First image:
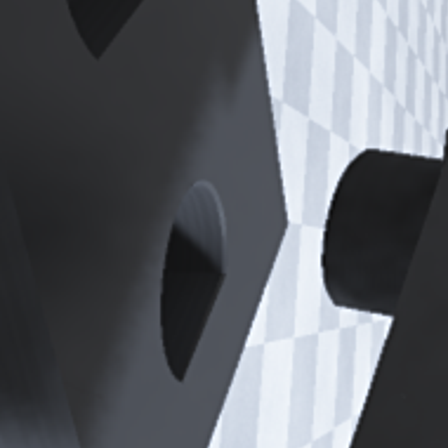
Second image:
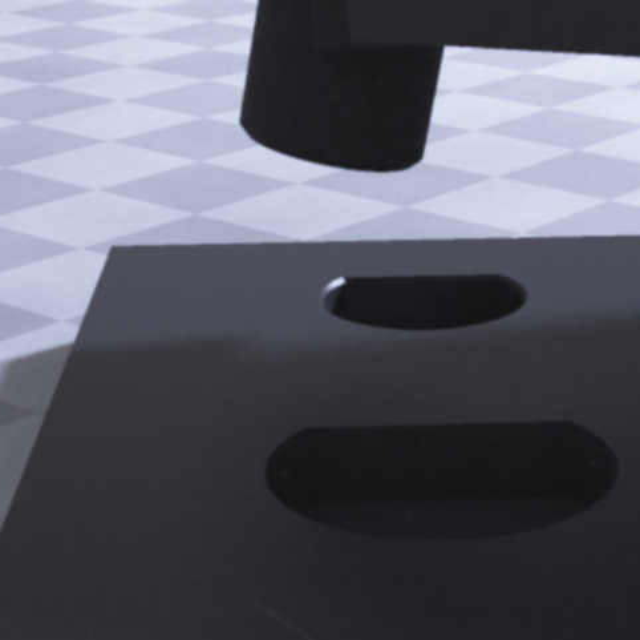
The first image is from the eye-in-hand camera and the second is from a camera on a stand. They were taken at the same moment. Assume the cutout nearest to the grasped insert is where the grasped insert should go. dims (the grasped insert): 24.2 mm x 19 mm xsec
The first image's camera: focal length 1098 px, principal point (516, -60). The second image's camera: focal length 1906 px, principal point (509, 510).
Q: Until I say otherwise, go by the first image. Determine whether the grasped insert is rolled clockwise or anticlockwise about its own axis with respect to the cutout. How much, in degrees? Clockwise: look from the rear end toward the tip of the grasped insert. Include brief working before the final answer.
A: Across its tip, its midline runs from (346, 182) to (354, 267)
Matched to the cutout, that would run from (346, 182) to (354, 267)
So it's rolled about 0°
Answer: 0°
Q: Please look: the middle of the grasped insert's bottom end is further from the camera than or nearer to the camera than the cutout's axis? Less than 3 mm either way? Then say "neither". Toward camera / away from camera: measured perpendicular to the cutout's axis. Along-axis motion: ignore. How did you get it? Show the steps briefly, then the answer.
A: The first image: tip at (350, 225), cutout at (196, 279)
The second image: tip at (330, 147), cutout at (423, 295)
Let g be the gap along the axis, d the offset away from the first image's camera, and s the offset downward in the first image
s ≈ -7.9 mm
In the first image it looks 22.1 mm out along the axis: 0.95 g + 0.32 d + 0.01 s = 22.1
In the second image it looks -11.7 mm across the axis (right is positive): -0.78 d + 0.63 s = -11.7
Solving: g = 20.4 mm, d = 8.6 mm
Answer: further
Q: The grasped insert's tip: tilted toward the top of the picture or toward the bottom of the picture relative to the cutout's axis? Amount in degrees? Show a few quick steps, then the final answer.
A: Tip at (350, 225)
10 mm back along its center line: (411, 236)
If it were straight, that would be at (414, 226)
The difference has a component of 10.2 px toward the bottom of the picture
At about 6.78 px/mm, that's 10.2 / 6.78 = 1.5 mm
Its rear end leans asin(1.5 / 10) = 9° that way, so its tip points toward the top of the picture
Answer: 9° up
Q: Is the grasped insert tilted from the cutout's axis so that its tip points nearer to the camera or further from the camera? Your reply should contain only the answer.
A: further
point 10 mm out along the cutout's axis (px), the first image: (264, 279)
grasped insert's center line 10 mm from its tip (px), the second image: (343, 70)
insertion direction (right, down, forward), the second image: [0.00, 0.91, 0.42]
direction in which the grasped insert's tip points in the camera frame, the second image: [-0.21, 0.90, 0.38]
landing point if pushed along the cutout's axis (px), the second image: (336, 298)
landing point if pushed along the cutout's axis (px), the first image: (219, 224)
